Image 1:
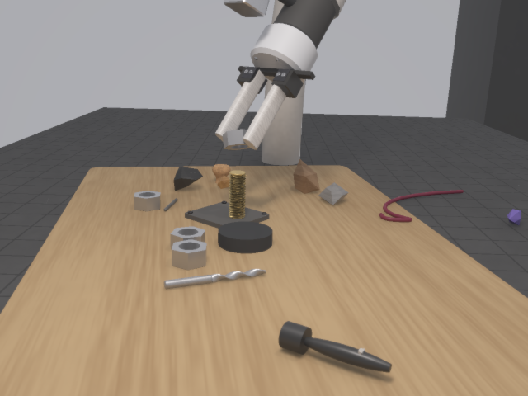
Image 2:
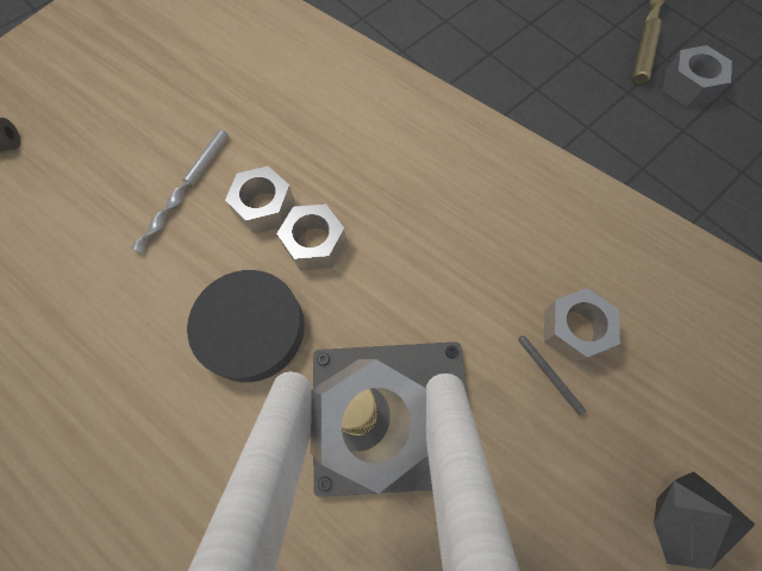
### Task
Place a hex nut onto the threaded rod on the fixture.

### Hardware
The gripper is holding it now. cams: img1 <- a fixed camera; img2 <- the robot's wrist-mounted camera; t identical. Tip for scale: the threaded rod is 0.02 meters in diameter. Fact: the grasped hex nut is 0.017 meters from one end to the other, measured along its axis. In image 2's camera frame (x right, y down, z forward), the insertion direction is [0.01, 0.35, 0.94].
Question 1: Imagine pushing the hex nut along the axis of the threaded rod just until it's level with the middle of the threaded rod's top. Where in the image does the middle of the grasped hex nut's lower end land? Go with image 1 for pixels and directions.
(238, 170)
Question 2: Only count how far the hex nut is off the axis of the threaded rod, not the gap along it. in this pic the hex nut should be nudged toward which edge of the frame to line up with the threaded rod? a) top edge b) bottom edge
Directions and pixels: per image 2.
a
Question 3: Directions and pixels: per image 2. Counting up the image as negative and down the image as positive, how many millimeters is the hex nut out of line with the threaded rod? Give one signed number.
+7.2 mm
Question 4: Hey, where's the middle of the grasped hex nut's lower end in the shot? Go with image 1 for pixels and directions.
(239, 147)
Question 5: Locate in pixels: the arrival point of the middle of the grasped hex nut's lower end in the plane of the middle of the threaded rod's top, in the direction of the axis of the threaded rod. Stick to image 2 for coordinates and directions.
(363, 423)
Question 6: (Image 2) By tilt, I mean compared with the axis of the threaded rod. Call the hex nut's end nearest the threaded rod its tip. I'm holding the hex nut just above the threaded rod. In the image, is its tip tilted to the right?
No
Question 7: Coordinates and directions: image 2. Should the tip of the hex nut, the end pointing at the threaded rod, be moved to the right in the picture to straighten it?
Yes
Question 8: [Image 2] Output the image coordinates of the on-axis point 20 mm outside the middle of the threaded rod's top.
(345, 397)
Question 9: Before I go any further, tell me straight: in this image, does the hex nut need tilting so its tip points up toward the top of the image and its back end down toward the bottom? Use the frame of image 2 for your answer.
No
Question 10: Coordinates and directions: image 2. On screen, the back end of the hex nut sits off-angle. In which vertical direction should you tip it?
Up
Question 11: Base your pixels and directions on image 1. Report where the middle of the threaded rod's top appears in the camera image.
(237, 172)
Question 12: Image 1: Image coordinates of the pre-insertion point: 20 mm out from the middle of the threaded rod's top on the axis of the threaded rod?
(238, 155)
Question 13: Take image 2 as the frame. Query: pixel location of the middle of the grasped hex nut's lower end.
(359, 417)
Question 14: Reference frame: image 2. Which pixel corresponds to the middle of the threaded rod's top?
(349, 403)
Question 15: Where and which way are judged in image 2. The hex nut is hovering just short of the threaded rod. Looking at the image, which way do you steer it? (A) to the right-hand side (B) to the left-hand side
B
